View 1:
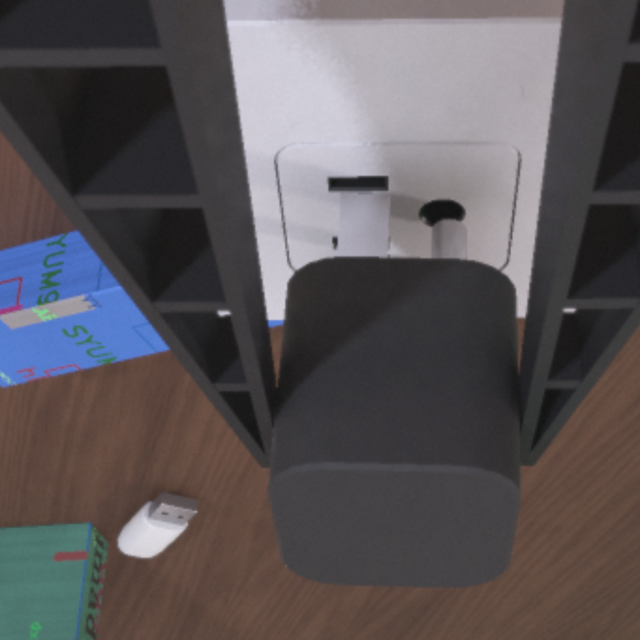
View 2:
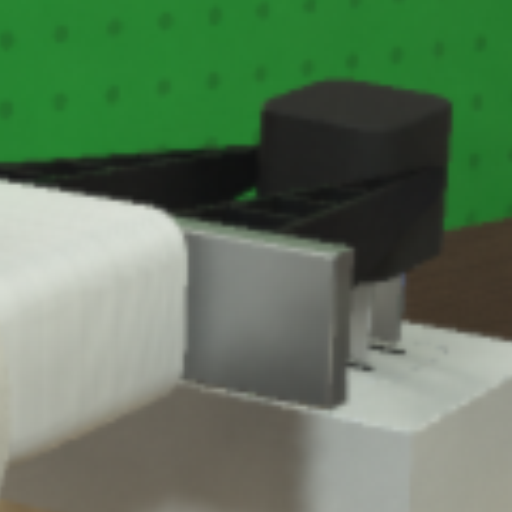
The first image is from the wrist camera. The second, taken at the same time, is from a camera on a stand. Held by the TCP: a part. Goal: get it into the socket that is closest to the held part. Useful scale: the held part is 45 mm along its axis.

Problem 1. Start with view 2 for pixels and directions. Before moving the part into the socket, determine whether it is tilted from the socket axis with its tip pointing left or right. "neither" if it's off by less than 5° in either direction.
neither

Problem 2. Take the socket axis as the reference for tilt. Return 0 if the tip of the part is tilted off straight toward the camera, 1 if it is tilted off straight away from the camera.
1
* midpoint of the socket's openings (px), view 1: (398, 214)
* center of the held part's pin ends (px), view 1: (405, 227)
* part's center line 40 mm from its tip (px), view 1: (395, 493)
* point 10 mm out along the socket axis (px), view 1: (398, 275)
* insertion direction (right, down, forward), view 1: [-0.01, -0.87, 0.50]
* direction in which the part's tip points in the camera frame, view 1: [0.03, -0.85, 0.52]
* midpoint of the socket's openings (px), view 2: (343, 352)
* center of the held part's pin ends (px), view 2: (341, 342)
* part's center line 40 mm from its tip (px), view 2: (356, 130)
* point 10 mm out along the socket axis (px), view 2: (346, 299)
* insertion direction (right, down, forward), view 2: [-0.03, 0.98, 0.21]
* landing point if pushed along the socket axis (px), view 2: (341, 350)
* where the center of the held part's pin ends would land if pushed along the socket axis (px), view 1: (405, 218)
